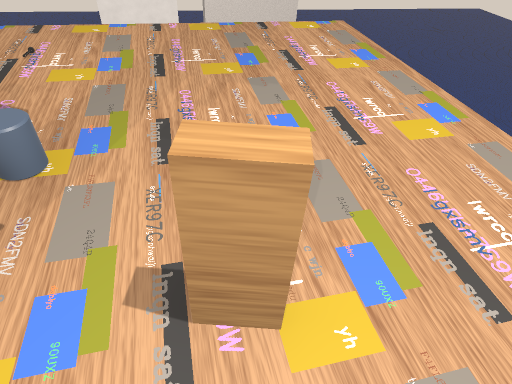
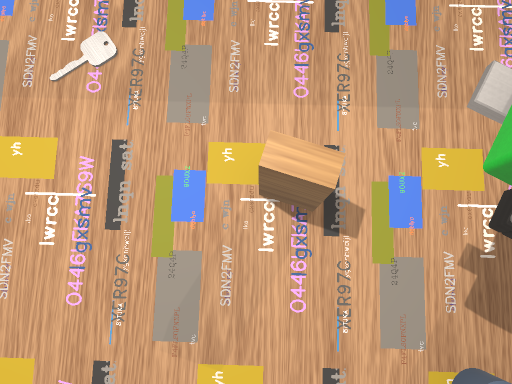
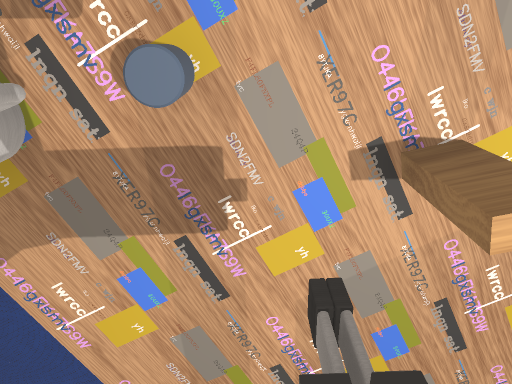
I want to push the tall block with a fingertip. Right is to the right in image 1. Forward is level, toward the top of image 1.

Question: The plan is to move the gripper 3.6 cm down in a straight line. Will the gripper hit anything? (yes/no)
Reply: no
